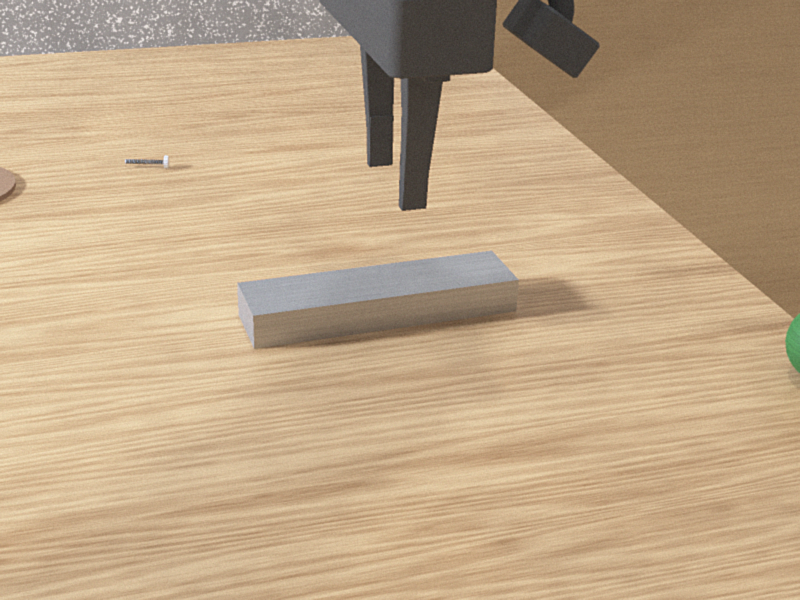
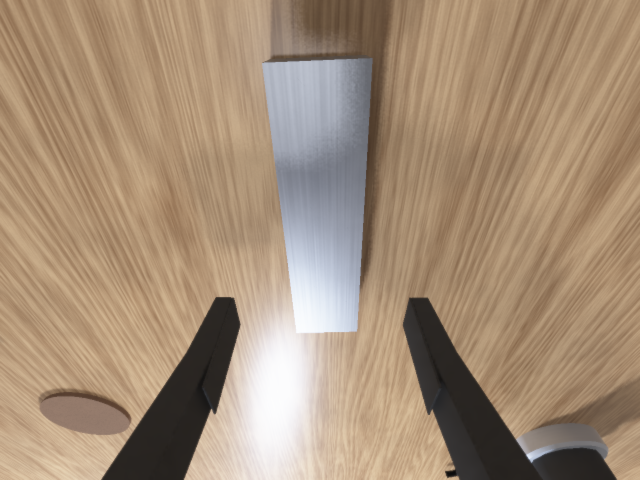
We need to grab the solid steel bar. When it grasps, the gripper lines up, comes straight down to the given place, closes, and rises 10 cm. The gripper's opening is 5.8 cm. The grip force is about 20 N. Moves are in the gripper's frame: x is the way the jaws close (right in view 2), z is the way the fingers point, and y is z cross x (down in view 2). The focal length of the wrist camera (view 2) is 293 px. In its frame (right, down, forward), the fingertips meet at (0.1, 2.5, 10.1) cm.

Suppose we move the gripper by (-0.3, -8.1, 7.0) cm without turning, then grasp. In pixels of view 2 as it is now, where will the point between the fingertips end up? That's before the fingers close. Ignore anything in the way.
(314, 27)

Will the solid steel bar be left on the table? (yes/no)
yes

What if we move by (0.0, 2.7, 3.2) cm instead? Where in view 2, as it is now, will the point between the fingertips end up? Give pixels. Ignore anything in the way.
(321, 298)

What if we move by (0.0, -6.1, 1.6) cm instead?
(321, 113)
